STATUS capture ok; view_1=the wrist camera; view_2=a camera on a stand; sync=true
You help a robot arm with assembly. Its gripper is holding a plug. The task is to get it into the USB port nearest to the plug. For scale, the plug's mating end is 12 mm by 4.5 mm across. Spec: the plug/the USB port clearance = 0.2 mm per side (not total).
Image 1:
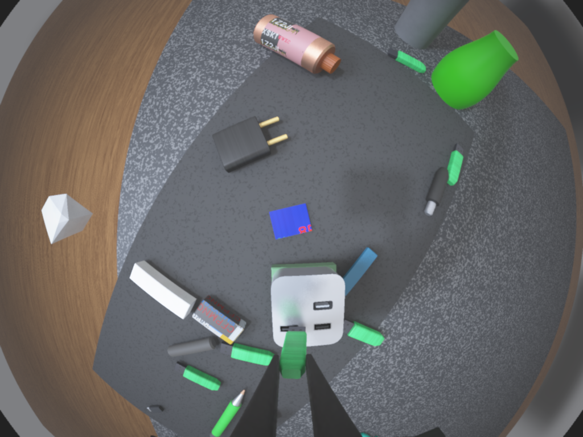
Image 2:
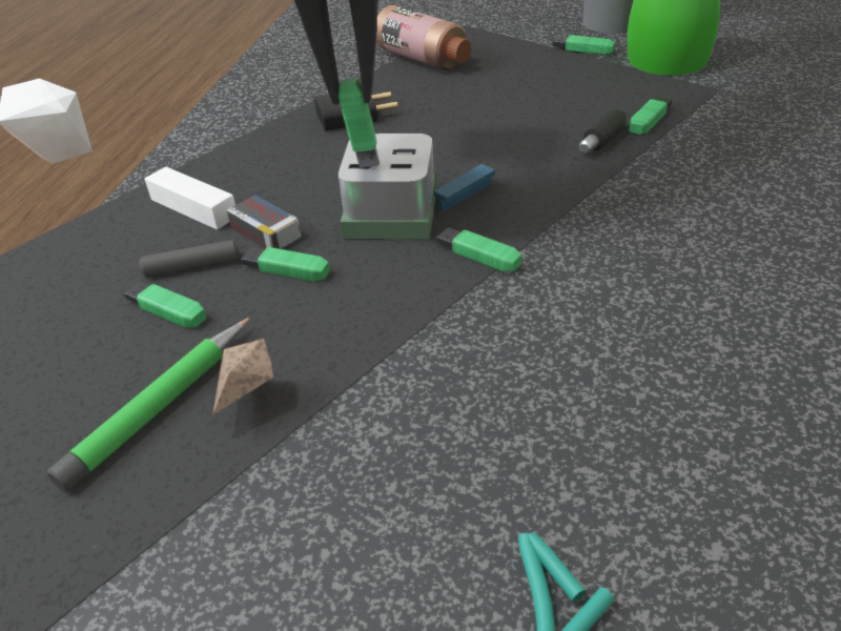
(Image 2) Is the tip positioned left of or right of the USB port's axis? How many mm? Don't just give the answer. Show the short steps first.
Tip at x=369, y=165, USB port at x=359, y=166
Gap along the axis ≈ 0.9 mm
Pushed straight in, it lands at x=369, y=166
Its miss has a component of 10.3 px right
Scale that way ≈ 1.68 px/mm
Offset = 10.3 / 1.68 = 6.1 mm
Answer: 6.1 mm right
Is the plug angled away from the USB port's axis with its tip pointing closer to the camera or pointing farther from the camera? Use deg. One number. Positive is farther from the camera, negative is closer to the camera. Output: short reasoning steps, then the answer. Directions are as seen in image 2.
If it were straight, the plug would be seen about 61° from end-on
It's seen about 63° from end-on
Its rear end leans 63 - 61 = 2° farther from the camera, so its tip points closer to the camera
Answer: -2
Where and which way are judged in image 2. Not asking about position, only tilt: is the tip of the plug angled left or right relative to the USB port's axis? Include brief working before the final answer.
Tip at x=369, y=165
50 mm back along its center line: x=349, y=85
If it were straight, that would be at x=361, y=84
The difference has a component of 11.7 px left
At about 1.81 px/mm, that's 11.7 / 1.81 = 6.5 mm
Its rear end leans asin(6.5 / 50) = 7° that way, so its tip points right
Answer: right
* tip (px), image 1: x=297, y=329
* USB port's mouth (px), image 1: x=288, y=328
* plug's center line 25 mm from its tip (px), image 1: x=295, y=347
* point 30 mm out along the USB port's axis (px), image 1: x=290, y=350
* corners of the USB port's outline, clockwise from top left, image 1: x=280, y=326, x=297, y=325, x=297, y=331, x=280, y=331
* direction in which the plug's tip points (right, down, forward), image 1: [0.08, 0.01, 1.00]
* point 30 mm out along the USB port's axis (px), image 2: x=354, y=119
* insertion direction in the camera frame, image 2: [0.05, 0.76, 0.65]
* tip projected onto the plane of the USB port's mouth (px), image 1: x=297, y=328
